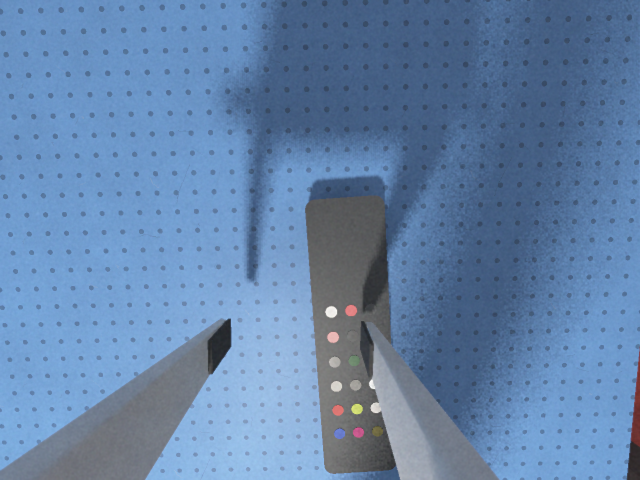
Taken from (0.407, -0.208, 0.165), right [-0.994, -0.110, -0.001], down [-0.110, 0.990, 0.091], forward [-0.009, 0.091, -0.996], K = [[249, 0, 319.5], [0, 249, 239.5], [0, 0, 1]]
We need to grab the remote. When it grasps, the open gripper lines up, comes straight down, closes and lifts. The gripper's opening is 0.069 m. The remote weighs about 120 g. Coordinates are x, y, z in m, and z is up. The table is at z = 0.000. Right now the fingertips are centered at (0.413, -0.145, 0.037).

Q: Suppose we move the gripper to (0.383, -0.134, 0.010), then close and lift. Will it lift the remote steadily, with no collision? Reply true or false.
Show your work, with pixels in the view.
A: Open fingertips: (292, 334) and (398, 336)
Their height above the table: 0.010 m
Way in: clear.
The fingers overlap it by 0.009 m from their tips.
Width at the pads: 0.047 m
Once gripped, the pads press on it about 5° from head-on.
Weight: about 120 g
Center of mass: (351, 334), 0.001 m horizontally from the middle of where it's gripped
The pads can hold that.
Answer: true
